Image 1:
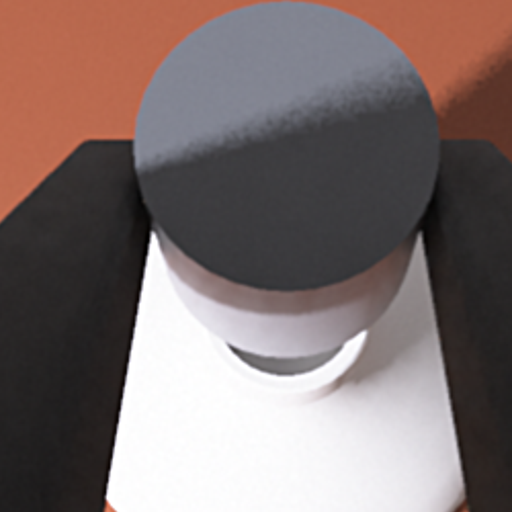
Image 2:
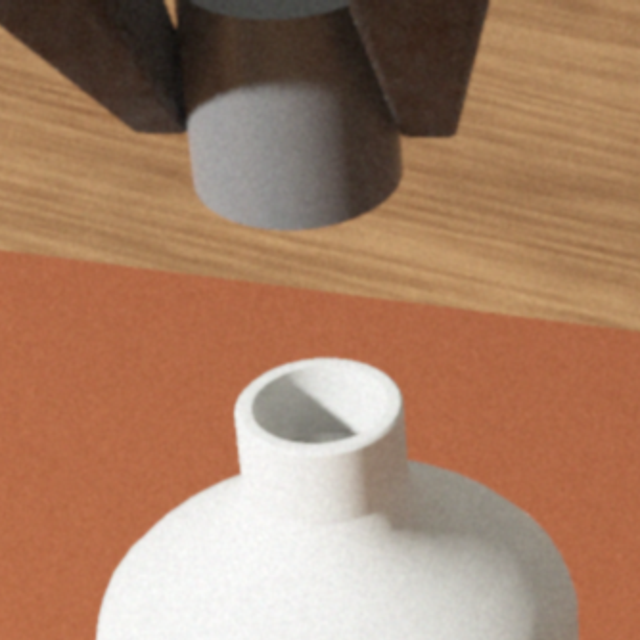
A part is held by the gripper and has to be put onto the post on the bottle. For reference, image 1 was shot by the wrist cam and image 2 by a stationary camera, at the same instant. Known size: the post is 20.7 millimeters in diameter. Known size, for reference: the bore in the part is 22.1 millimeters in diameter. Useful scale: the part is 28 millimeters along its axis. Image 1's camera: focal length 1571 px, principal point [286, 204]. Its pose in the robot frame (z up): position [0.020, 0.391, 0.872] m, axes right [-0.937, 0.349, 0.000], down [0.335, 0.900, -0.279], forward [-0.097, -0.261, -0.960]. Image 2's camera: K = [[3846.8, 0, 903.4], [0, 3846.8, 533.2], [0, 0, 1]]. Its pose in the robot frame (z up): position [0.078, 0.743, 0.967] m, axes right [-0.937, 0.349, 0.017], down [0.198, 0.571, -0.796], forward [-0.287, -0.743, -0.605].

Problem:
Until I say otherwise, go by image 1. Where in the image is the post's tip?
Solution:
[285, 306]
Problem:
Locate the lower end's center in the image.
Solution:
[286, 233]
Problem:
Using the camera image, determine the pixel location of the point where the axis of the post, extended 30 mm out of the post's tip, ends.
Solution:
[285, 241]
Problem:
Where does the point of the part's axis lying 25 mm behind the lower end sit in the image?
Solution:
[286, 154]
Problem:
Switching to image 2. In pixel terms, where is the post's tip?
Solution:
[319, 404]
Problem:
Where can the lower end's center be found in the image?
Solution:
[299, 175]
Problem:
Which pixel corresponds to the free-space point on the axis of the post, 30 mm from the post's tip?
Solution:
[300, 199]
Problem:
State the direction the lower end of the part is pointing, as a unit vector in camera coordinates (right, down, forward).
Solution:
[-0.02, 0.80, 0.60]
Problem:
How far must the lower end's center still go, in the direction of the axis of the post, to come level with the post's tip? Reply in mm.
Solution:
33 mm
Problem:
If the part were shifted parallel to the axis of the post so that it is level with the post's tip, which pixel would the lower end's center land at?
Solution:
[320, 405]
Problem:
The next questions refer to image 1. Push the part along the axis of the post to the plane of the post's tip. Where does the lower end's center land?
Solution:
[286, 307]
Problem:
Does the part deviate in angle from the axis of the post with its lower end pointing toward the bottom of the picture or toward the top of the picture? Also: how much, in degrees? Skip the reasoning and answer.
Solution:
0°
